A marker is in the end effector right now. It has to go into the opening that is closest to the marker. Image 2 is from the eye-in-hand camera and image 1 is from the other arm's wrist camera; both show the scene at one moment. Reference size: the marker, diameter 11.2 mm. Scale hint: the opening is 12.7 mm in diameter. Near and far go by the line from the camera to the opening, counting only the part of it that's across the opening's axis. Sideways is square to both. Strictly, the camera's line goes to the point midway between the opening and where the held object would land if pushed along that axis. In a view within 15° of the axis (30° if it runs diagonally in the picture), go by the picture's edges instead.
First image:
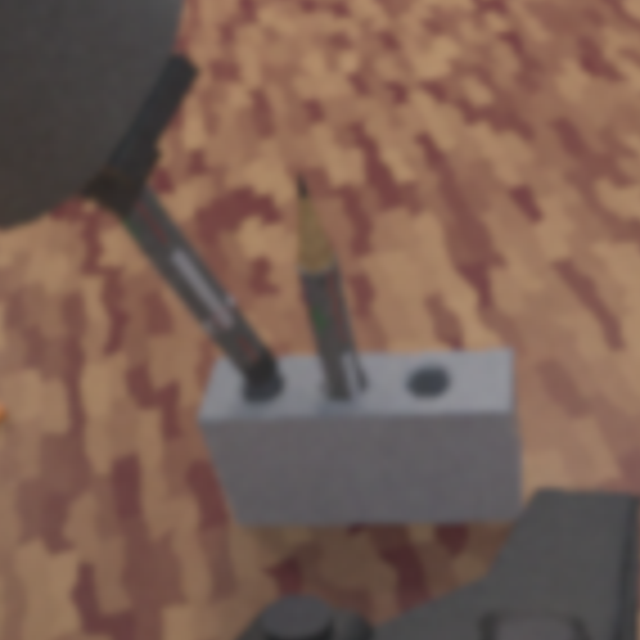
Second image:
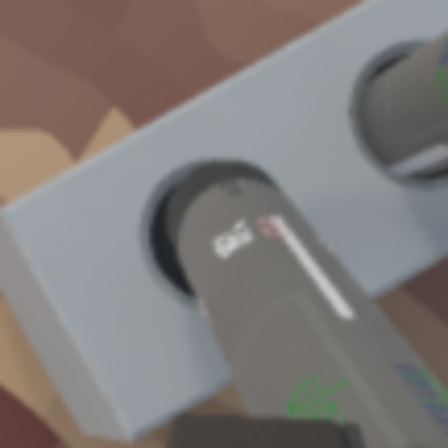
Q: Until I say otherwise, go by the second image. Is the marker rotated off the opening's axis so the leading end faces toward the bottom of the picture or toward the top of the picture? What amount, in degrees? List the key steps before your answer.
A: Leading end at (225, 215)
50 mm back along its center line: (321, 370)
If it were straight, that would be at (360, 141)
The difference has a component of 226.5 px toward the bottom of the picture
At about 14.92 px/mm, that's 226.5 / 14.92 = 15.2 mm
Its rear end leans asin(15.2 / 50) = 18° that way, so its leading end points toward the top of the picture
Answer: Up, 18°

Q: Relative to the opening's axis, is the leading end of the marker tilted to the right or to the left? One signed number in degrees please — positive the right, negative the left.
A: 3

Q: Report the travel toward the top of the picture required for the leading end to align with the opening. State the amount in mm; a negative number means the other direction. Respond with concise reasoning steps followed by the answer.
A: Leading end at (225, 215), opening at (216, 235)
Gap along the axis ≈ 3.9 mm
Pushed straight in, it lands at (217, 219)
Its miss has a component of 16.1 px toward the top of the picture
Scale that way ≈ 10.37 px/mm
Offset = 16.1 / 10.37 = 1.6 mm
Answer: -1.6
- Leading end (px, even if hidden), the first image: (263, 372)
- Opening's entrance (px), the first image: (262, 385)
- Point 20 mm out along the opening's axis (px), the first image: (246, 331)
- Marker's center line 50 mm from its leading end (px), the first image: (177, 262)
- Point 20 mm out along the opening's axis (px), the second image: (257, 214)
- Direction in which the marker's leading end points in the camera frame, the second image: [0.00, -0.15, 0.99]
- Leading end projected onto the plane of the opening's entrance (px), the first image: (266, 382)
